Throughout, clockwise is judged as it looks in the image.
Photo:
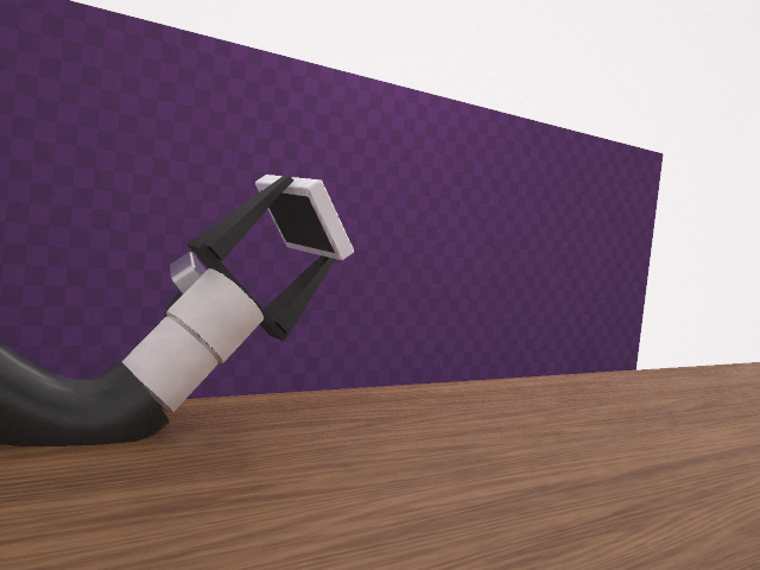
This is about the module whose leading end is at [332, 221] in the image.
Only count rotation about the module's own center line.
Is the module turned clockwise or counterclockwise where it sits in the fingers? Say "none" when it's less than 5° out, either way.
Clockwise
